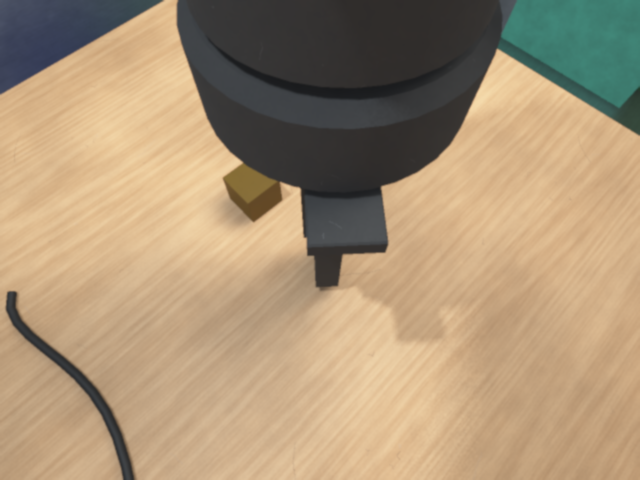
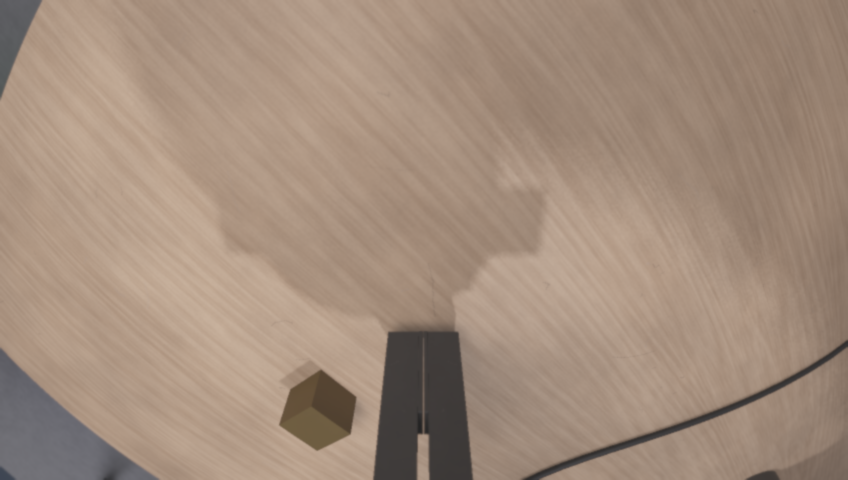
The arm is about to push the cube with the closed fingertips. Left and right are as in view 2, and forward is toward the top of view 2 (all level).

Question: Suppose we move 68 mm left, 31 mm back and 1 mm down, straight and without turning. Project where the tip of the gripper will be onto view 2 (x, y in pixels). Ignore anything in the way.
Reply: (270, 389)

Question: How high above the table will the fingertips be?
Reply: 7 mm

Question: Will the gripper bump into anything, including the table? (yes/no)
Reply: yes
